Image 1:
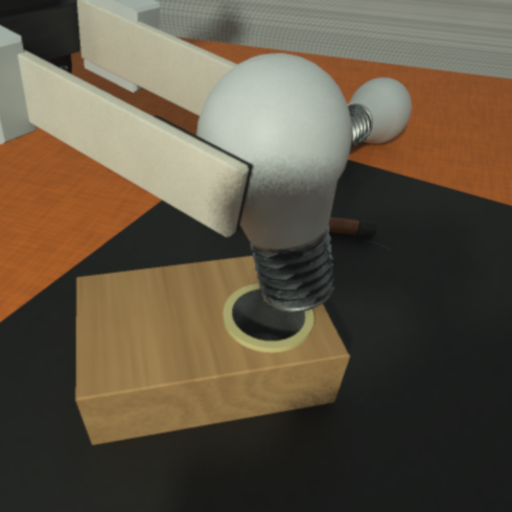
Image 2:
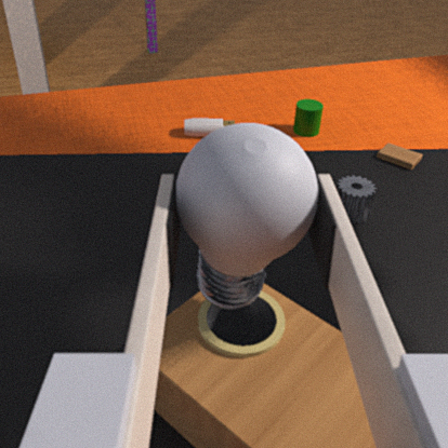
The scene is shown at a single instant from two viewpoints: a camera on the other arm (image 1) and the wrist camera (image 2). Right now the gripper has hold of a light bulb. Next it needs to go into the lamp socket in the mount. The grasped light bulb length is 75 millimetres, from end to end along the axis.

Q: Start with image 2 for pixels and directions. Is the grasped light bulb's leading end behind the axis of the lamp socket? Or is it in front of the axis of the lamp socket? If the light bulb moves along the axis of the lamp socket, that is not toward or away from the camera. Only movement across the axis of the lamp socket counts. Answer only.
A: behind

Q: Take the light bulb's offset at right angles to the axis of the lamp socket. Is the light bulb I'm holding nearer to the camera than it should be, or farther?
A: It's farther than it should be.

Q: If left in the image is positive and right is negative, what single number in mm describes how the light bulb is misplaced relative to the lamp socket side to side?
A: +5.5 mm

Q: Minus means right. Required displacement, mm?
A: -5.5 mm

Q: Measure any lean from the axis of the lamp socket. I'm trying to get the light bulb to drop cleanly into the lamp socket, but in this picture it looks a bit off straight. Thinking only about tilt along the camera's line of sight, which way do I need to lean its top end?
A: Away from the camera

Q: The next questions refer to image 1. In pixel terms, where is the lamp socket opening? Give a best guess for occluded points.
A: (268,313)

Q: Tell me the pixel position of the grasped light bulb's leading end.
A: (298,290)

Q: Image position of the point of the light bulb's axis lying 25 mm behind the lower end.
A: (287,229)

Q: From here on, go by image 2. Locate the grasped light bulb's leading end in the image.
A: (229,280)

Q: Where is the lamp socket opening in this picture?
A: (241,317)

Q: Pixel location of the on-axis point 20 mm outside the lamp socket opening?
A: (244,281)

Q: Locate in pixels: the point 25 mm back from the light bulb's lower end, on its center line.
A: (236,245)

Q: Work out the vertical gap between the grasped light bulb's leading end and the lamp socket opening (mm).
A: 12.2

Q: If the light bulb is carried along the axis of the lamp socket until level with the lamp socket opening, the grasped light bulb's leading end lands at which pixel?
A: (228,302)

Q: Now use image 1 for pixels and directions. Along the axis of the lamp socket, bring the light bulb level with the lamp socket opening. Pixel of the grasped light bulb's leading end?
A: (293,314)
